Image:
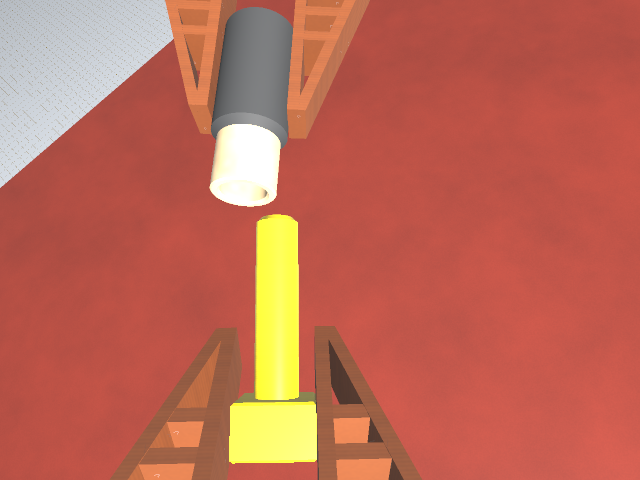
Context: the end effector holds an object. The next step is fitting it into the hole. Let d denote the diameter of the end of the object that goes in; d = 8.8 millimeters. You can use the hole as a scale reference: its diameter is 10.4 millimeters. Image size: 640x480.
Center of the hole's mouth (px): x=243, y=193
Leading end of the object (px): x=277, y=218
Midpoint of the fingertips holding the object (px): x=277, y=347
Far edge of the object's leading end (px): x=276, y=222
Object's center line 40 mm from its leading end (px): x=276, y=416
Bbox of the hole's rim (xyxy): [219, 182, 266, 203]
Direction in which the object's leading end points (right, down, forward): [-0.01, -0.98, 0.19]
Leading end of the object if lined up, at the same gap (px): x=240, y=218
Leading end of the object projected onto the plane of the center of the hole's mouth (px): x=279, y=193

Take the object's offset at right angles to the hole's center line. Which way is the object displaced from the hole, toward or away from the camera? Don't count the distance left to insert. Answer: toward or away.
toward

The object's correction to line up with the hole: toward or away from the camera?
Away

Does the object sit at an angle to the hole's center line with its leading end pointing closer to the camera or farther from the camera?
Closer

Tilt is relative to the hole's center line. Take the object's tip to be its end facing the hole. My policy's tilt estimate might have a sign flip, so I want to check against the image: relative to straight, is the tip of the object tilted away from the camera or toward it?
The tip is tilted toward the camera.
